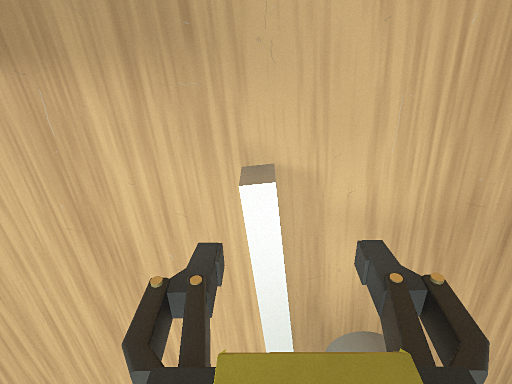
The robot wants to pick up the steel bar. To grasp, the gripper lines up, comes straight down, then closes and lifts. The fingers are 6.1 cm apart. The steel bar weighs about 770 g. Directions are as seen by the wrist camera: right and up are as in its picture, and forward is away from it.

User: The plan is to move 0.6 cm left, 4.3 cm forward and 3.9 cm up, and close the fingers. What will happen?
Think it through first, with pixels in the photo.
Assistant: Open fingertips: [221, 175] and [323, 172]
Their height above the table: 0.7 cm
Way in: clear.
The fingers overlap it by 1.9 cm from their tips.
Width at the pads: 2.0 cm
Once gripped, the pads press on it head-on.
Weight: about 770 g
Center of mass: [273, 291], 8.9 cm horizontally from the middle of where it's gripped
That's more twist than the pads can resist.
Answer: It swings in the fingers, since they grip too far from its center of mass.

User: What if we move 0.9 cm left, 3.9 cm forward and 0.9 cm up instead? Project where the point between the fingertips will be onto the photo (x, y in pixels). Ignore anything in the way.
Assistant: [266, 226]
